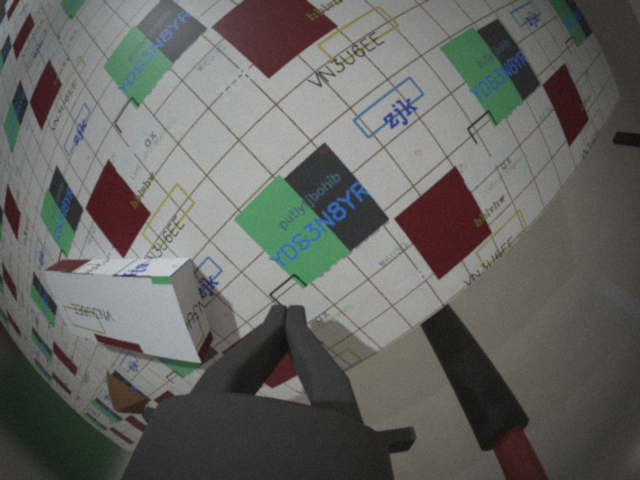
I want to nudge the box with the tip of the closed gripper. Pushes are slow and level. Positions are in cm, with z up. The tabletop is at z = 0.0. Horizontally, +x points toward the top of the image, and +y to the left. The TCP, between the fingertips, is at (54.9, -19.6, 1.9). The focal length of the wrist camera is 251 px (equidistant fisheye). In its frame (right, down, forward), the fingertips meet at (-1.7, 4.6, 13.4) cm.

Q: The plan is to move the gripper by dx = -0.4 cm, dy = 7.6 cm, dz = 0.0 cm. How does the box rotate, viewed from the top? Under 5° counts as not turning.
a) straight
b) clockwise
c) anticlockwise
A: a

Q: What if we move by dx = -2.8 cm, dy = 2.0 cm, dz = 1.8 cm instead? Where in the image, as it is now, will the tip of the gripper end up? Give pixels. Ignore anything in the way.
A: (254, 375)

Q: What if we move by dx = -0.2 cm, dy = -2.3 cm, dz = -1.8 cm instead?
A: (329, 307)

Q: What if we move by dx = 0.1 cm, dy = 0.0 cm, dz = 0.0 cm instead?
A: (288, 320)
